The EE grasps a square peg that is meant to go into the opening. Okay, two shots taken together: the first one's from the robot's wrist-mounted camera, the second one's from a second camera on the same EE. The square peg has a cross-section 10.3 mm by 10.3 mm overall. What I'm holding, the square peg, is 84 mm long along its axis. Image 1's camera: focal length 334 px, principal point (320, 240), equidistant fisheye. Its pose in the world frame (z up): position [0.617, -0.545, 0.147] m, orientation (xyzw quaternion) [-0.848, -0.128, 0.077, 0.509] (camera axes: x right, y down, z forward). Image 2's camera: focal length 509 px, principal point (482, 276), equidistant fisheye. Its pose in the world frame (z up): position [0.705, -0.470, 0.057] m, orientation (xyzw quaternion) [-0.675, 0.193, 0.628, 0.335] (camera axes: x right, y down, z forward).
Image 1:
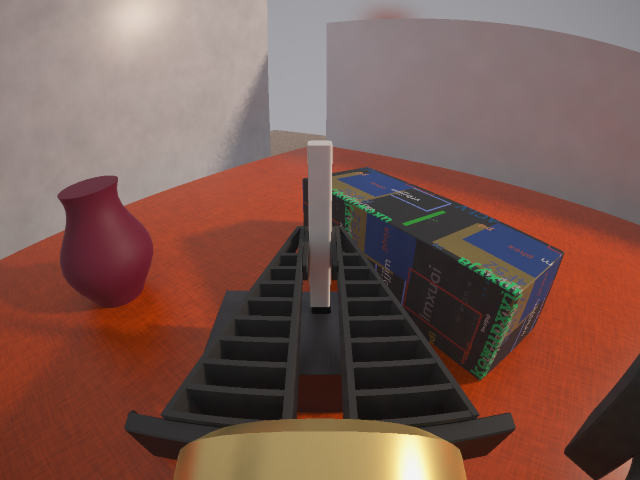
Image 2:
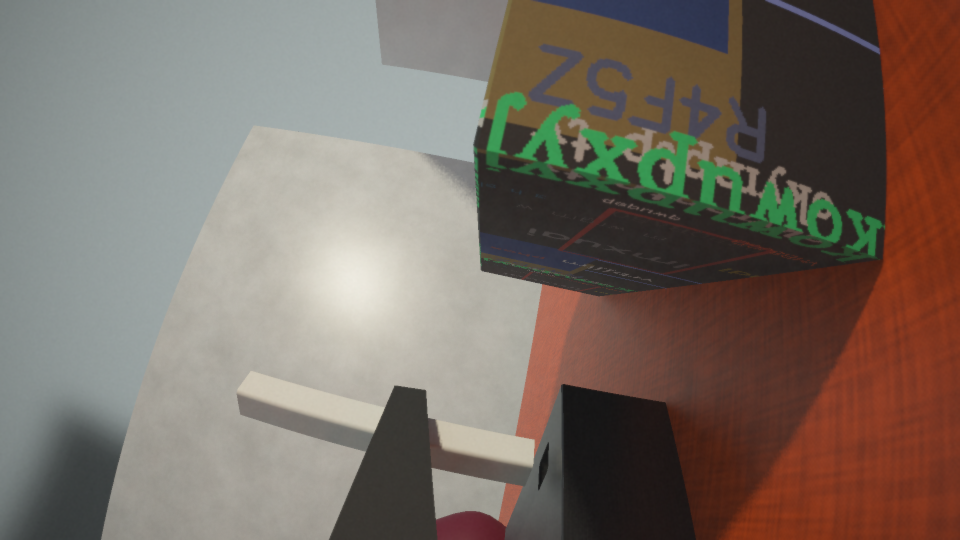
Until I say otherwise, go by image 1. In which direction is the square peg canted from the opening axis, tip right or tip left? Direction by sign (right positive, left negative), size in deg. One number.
0.0
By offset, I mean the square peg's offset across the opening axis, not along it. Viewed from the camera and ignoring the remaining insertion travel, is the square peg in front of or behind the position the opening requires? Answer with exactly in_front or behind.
behind
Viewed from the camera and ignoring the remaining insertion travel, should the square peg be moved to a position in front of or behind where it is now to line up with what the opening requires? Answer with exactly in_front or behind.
in_front
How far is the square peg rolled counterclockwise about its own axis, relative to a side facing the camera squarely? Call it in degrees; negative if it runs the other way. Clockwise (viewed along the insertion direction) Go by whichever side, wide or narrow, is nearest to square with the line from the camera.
0.0
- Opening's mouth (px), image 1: (320, 307)
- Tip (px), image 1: (319, 301)
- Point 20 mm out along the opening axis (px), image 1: (320, 277)
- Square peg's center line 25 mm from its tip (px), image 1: (319, 261)
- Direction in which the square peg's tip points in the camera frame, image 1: [0.00, 0.88, 0.47]
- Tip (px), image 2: (529, 463)
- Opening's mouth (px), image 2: (543, 466)
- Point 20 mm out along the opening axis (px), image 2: (472, 452)
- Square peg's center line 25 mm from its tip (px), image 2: (440, 445)
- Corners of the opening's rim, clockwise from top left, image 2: (548, 440), (548, 468), (537, 492), (539, 464)
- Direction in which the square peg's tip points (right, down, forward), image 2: [0.98, 0.21, -0.01]
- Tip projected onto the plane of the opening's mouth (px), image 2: (543, 465)
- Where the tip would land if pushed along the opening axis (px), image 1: (319, 306)
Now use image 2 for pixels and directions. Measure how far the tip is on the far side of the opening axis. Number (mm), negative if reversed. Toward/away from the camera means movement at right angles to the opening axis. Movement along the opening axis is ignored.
0.8
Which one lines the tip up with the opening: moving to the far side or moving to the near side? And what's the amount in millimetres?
0.8 mm to the near side
